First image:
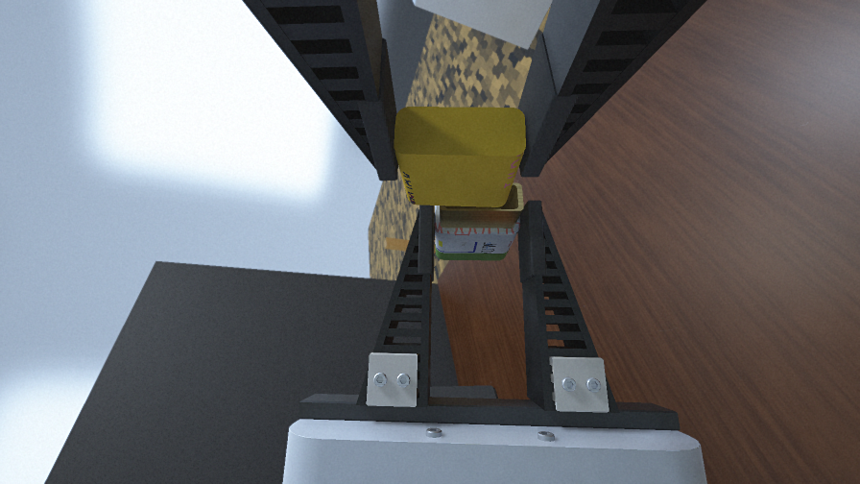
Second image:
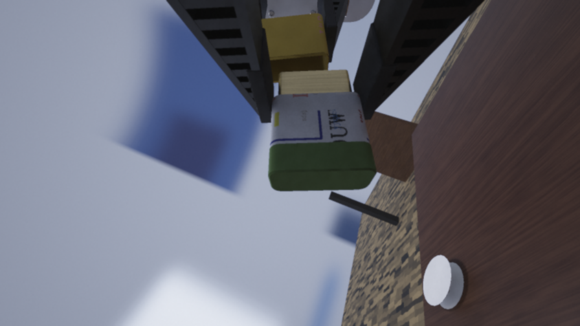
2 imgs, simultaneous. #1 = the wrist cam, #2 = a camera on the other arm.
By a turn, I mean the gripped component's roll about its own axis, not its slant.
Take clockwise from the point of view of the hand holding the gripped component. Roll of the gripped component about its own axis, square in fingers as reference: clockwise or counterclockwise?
clockwise
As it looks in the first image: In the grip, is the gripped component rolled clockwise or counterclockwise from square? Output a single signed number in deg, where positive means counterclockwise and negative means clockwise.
-5
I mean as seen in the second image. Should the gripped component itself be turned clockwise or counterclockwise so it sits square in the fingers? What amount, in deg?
clockwise, 5°
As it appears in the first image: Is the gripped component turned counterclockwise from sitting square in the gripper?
no
